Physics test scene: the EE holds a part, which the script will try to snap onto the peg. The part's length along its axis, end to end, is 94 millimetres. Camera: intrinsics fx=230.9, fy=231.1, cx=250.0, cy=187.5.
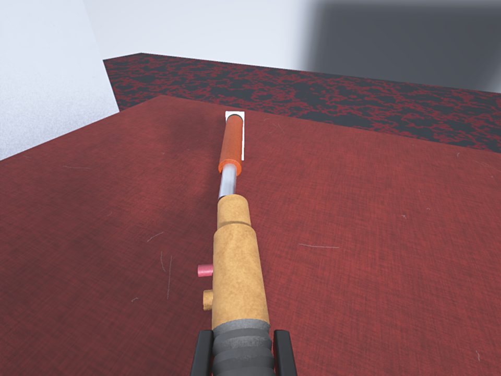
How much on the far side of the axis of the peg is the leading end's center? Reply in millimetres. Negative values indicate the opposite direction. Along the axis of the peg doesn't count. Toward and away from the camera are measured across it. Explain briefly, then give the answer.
Leading end at (232, 205), peg at (226, 201)
Gap along the axis ≈ 22.5 mm
Pushed straight on, it lands at (234, 183)
Its miss has a component of 19.3 px closer to the camera
Scale that way ≈ 1.08 px/mm
Offset = 19.3 / 1.08 = 17.9 mm
Answer: -17.9

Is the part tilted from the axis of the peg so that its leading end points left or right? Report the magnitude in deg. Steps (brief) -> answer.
Leading end at (232, 205)
50 mm back along its center line: (238, 283)
If it were straight, that would be at (227, 282)
The difference has a component of 11.1 px right
At about 2.25 px/mm, that's 11.1 / 2.25 = 4.9 mm
Its back end leans asin(4.9 / 50) = 6° that way, so its leading end points left
Answer: left, 6 degrees

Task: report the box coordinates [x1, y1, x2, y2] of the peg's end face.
[217, 195, 234, 207]

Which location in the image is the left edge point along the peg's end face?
(217, 201)

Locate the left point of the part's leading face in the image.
(217, 205)
